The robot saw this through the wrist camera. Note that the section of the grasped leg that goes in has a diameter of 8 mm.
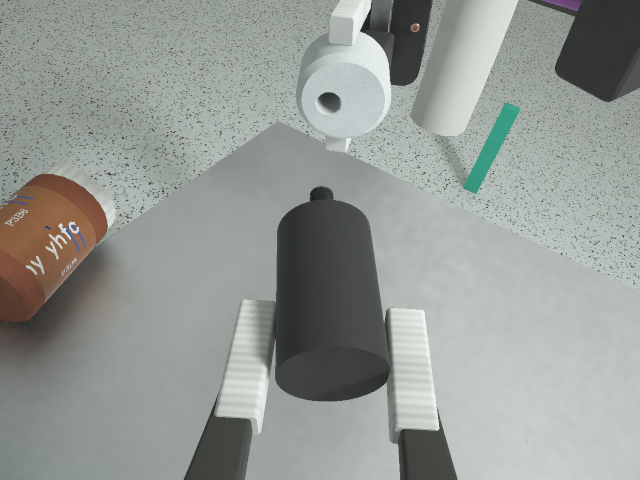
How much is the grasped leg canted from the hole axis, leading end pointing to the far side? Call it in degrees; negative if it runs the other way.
0

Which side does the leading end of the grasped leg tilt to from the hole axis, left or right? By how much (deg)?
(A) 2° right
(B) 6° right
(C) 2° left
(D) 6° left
D

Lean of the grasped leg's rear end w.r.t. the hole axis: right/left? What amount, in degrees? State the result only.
right, 6°

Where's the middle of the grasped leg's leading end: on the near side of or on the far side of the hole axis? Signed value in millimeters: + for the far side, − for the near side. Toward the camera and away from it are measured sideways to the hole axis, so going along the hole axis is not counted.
+13.3

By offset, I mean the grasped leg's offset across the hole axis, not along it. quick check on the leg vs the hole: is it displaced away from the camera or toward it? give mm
away from the camera, 13.3 mm

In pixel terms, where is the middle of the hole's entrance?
(328, 103)

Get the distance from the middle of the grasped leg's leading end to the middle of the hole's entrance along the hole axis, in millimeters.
34.6 mm

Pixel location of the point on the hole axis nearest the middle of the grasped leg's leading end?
(323, 162)

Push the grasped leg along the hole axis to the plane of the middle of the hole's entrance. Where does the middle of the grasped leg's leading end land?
(326, 134)
